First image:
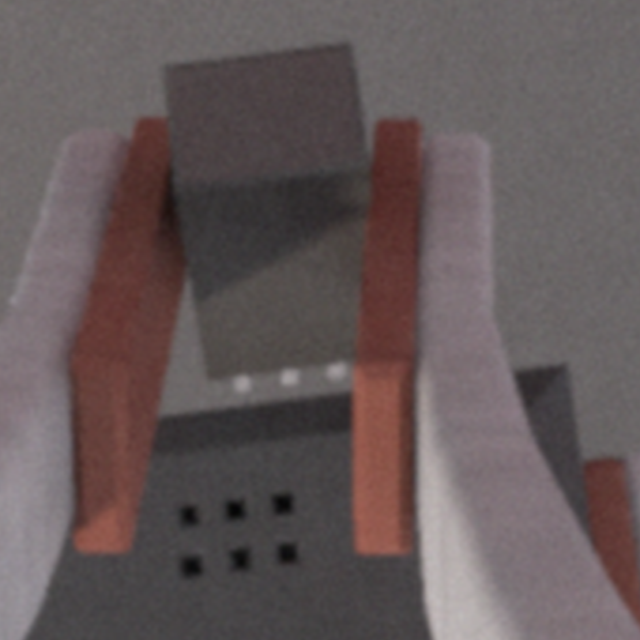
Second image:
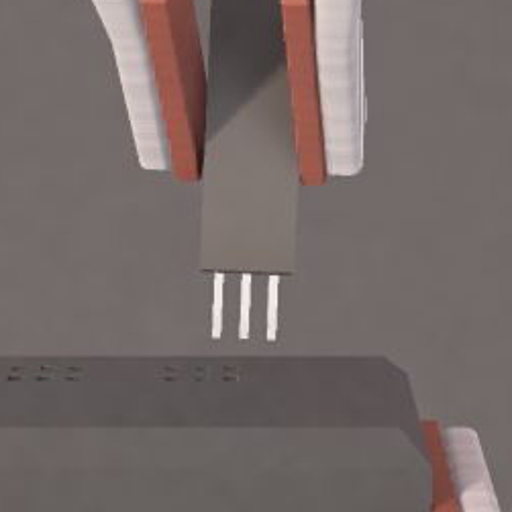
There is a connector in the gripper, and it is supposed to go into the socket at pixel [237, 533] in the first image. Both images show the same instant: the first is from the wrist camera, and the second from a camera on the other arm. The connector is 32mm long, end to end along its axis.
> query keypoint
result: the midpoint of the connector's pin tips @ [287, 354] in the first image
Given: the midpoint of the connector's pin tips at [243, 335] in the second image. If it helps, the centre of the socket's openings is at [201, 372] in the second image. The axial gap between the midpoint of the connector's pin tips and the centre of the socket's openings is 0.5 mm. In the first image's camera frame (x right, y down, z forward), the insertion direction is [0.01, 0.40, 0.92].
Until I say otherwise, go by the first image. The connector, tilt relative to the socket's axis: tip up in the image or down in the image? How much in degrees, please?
down, 9°

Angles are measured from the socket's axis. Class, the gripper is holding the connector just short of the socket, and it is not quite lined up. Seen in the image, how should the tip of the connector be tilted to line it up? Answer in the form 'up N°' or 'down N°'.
up 9°

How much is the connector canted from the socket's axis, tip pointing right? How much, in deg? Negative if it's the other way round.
-1

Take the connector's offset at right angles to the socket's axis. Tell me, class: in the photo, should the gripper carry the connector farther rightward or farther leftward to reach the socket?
It should carry it farther leftward.

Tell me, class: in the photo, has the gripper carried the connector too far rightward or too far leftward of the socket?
It has carried it too far rightward.

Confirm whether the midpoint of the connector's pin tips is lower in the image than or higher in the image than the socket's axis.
higher

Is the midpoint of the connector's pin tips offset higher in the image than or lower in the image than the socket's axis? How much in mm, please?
higher, 9.2 mm

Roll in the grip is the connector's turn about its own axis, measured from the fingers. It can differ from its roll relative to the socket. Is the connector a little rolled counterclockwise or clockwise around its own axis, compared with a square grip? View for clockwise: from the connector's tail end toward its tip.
counterclockwise

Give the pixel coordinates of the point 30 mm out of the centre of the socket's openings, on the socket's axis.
[187, 455]

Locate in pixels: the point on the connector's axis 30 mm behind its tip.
[267, 135]

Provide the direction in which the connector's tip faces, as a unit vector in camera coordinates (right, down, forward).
[-0.02, 0.54, 0.84]

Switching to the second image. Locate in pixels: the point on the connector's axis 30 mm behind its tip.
[257, 14]

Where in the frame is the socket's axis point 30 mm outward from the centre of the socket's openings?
[199, 33]

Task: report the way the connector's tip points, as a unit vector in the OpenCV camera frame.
[-0.04, 1.00, 0.02]

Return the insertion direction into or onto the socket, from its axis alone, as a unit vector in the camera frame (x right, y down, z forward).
[0.00, 0.98, 0.18]

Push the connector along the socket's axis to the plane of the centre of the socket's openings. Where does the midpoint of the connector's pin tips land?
[243, 341]

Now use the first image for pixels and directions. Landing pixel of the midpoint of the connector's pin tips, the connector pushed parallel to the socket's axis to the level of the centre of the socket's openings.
[287, 356]
